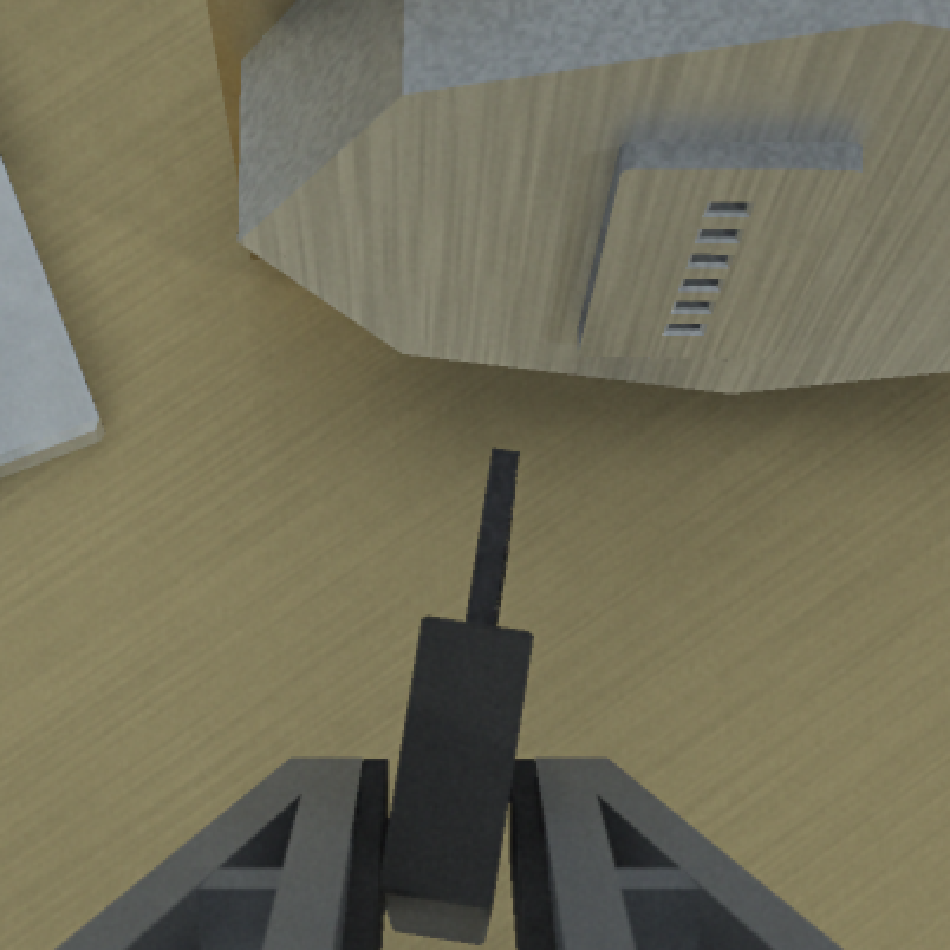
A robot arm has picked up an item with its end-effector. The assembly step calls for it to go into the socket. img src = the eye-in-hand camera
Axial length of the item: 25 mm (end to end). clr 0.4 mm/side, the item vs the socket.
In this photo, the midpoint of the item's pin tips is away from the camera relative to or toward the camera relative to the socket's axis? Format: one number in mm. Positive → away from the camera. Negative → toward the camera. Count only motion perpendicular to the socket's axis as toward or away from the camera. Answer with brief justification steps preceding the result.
Leading end at (501, 504), socket at (705, 273)
Gap along the axis ≈ 18.3 mm
Pushed straight in, it lands at (500, 214)
Its miss has a component of 63.4 px toward the camera
Scale that way ≈ 5.01 px/mm
Offset = 63.4 / 5.01 = 12.7 mm
=> -12.7

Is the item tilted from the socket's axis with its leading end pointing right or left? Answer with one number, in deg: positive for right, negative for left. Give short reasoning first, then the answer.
Leading end at (501, 504)
20 mm back along its center line: (449, 834)
If it were straight, that would be at (502, 838)
The difference has a component of 52.5 px left
At about 17.1 px/mm, that's 52.5 / 17.1 = 3.1 mm
Its tail end leans asin(3.1 / 20) = 9° that way, so its leading end points right
=> 9

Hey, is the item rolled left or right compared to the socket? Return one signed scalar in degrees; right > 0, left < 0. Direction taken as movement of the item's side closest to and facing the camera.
-1
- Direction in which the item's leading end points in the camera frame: [0.15, -0.97, 0.20]
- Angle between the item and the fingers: 67°
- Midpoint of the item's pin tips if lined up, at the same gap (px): (711, 545)
